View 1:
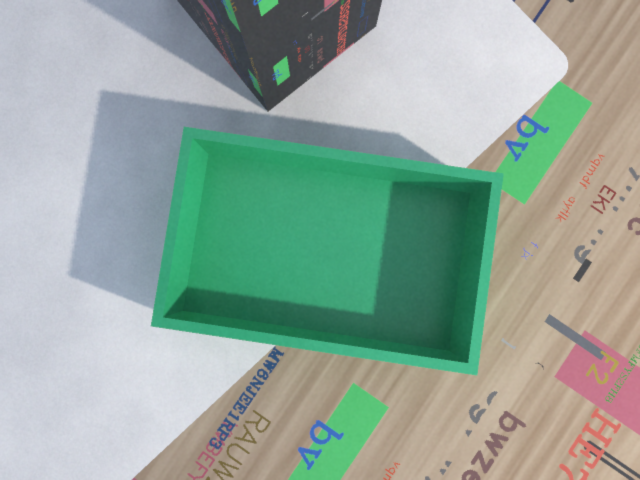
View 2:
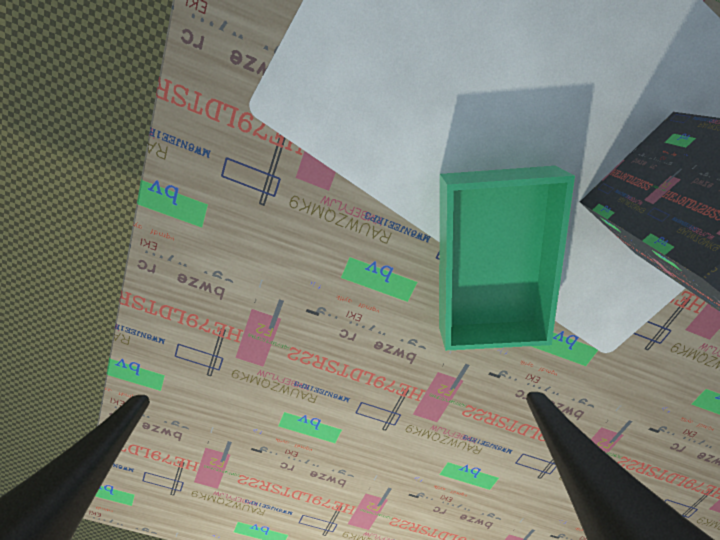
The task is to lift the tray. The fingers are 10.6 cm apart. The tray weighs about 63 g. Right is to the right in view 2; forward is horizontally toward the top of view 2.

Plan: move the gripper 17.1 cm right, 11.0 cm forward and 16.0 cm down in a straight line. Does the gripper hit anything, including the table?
No
